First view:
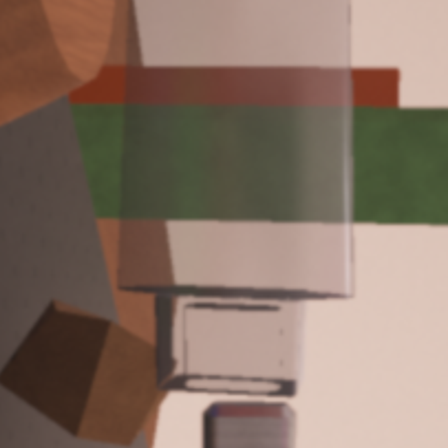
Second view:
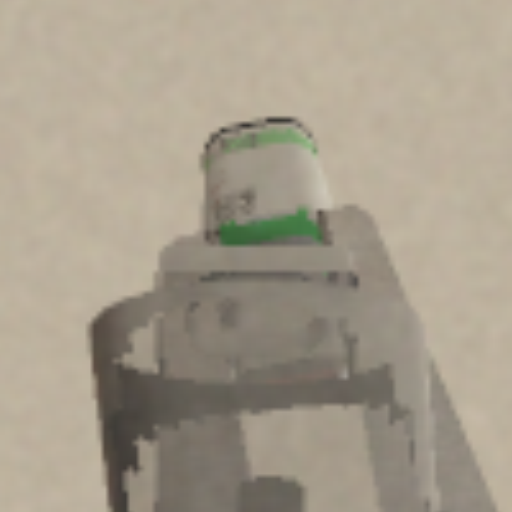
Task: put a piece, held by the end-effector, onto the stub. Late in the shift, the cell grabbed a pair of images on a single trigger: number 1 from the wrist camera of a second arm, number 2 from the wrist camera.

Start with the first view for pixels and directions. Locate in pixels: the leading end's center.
(232, 385)
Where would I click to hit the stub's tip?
(250, 403)
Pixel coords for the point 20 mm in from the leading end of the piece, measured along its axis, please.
(234, 215)
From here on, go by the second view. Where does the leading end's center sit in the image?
(254, 302)
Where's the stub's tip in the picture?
(292, 387)
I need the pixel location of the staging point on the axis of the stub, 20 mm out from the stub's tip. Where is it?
(301, 450)
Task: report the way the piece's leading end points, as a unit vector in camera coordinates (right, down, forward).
[-0.03, -0.29, 0.96]
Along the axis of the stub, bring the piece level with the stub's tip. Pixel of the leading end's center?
(254, 301)
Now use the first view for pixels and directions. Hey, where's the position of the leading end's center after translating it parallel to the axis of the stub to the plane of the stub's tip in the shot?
(232, 385)
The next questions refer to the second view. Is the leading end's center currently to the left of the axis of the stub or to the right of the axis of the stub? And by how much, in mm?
4 mm left
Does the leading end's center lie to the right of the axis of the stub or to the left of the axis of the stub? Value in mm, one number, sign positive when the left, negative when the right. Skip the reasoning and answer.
4
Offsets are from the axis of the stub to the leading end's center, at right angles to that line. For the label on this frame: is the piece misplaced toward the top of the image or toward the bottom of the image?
Top
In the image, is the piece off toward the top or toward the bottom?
Top
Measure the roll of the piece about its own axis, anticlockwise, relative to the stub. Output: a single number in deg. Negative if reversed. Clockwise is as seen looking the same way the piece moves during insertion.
-11
